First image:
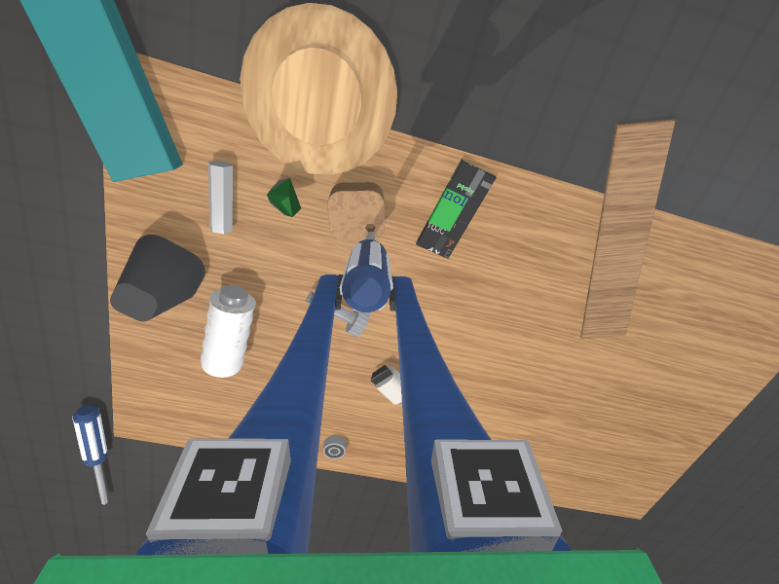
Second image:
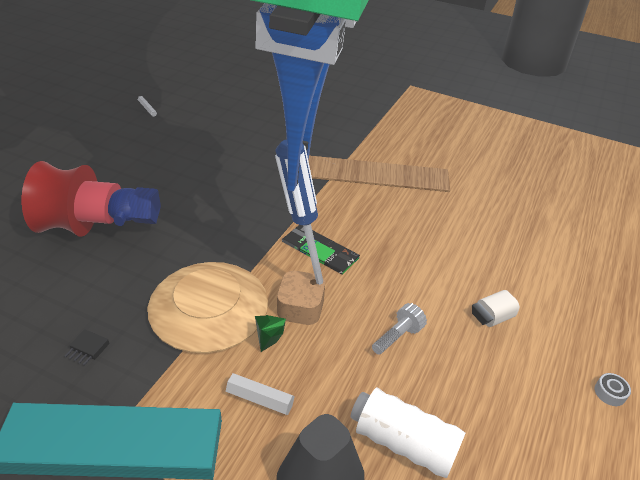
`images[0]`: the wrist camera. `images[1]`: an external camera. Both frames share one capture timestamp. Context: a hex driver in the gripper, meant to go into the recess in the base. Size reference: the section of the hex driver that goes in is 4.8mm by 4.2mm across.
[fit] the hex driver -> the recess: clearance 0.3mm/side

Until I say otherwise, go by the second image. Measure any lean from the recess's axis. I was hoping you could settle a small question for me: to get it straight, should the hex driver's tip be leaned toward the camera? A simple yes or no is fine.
No

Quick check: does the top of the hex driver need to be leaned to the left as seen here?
No.

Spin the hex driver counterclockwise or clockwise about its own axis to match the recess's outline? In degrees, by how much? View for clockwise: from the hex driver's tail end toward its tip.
Can't tell exactly from this view: probably between 24° clockwise and 6° counterclockwise. A closer look or another angle would help.
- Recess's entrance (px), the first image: (370, 227)
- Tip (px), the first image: (370, 235)
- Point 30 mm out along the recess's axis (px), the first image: (370, 249)
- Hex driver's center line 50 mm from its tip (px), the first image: (369, 253)
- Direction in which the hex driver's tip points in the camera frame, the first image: [-0.03, -0.30, 0.95]
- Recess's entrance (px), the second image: (313, 281)
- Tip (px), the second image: (320, 282)
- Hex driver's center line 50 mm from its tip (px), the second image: (307, 225)
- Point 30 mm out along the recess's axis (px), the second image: (315, 249)
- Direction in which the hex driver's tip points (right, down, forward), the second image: [0.16, 0.75, 0.64]
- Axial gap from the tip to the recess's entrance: 0.0005 m
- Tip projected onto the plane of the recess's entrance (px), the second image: (319, 283)
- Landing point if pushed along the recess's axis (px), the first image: (370, 235)

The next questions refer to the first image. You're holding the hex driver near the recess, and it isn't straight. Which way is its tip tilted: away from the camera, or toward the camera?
away

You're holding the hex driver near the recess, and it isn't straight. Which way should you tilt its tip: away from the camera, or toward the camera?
toward
